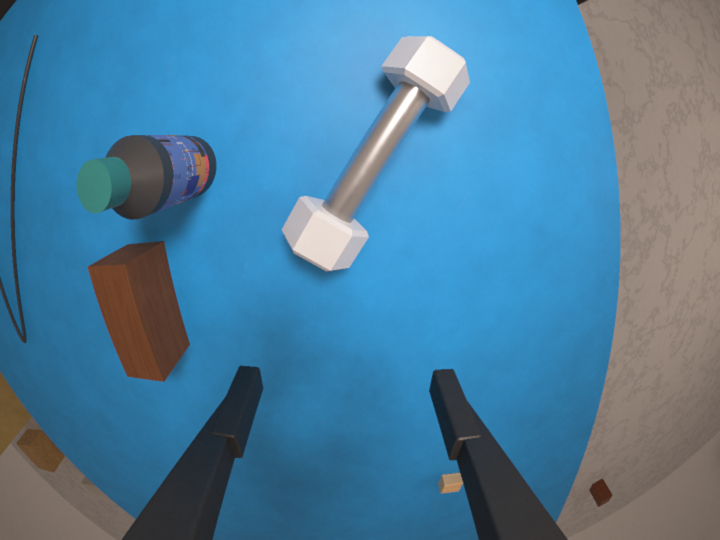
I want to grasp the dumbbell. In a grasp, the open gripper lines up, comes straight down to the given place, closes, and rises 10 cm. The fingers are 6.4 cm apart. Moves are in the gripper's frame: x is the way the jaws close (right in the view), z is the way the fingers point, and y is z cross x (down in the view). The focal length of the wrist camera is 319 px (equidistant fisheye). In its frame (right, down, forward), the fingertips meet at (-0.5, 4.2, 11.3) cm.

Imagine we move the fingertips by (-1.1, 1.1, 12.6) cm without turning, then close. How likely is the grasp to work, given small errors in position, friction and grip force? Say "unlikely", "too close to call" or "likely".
unlikely

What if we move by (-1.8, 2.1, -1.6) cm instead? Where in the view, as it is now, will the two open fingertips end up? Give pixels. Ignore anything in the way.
(217, 438) and (382, 449)

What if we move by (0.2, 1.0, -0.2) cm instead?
(270, 400) and (433, 402)

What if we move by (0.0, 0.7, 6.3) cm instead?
(289, 315) and (404, 317)

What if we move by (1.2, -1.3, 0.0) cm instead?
(289, 351) and (466, 351)
